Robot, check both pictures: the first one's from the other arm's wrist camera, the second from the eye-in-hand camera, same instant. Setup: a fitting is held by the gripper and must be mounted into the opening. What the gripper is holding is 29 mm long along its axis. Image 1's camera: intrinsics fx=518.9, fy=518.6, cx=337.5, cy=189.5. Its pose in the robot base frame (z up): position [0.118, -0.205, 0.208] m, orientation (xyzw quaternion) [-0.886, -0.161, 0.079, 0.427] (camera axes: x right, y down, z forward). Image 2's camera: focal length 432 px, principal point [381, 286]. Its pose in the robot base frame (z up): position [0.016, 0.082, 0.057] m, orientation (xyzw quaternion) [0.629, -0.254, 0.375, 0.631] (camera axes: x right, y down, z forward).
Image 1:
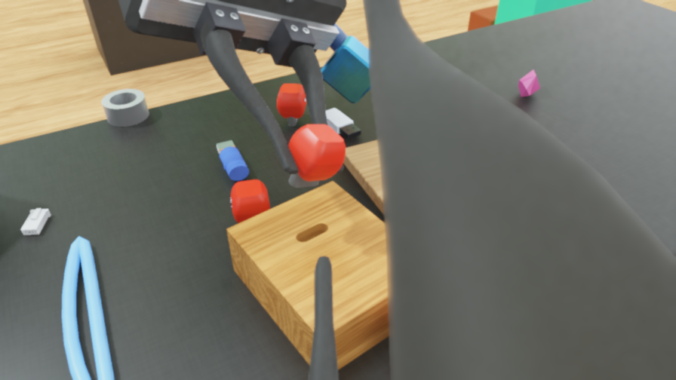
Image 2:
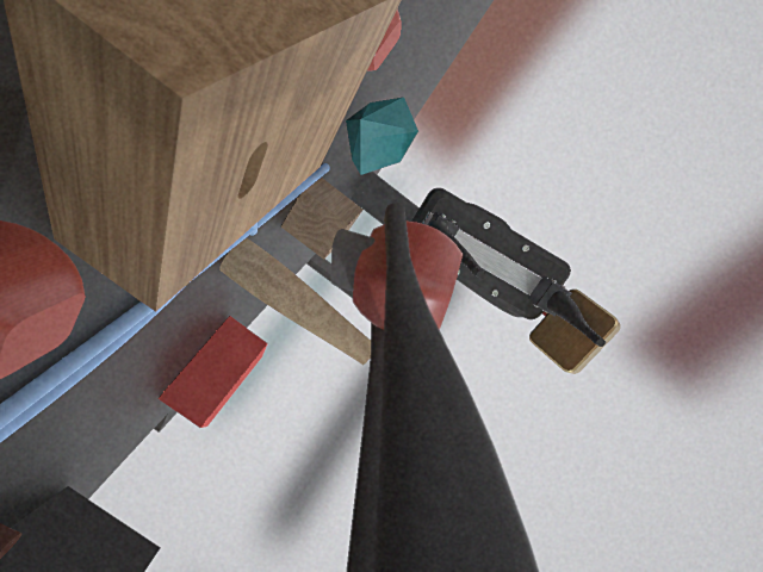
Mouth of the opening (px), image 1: [312, 232]
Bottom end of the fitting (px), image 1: [303, 183]
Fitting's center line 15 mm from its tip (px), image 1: [314, 158]
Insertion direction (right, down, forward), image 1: [0.00, 0.78, 0.62]
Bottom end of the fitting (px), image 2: [335, 257]
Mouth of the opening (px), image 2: [252, 171]
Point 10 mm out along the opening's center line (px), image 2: [285, 196]
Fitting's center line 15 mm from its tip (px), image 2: [394, 274]
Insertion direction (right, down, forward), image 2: [-0.79, -0.60, -0.08]
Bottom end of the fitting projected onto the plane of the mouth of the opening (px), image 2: [238, 183]
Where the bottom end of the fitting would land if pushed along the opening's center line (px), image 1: [305, 227]
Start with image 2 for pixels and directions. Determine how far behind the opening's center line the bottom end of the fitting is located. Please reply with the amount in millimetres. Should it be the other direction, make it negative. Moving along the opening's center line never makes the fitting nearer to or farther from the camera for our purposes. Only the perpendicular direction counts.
-3.4
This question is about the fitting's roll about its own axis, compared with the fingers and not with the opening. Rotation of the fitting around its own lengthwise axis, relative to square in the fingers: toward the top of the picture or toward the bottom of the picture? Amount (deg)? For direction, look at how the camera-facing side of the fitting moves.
Down, 4.8°
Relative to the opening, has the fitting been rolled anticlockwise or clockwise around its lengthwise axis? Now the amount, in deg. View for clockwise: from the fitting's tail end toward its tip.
Anticlockwise, 1.3°
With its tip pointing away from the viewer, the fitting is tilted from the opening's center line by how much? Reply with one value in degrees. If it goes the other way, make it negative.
+11.2
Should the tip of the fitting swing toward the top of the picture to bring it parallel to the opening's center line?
Yes
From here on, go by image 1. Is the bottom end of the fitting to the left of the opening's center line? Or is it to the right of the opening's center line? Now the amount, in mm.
Left, 3.3 mm
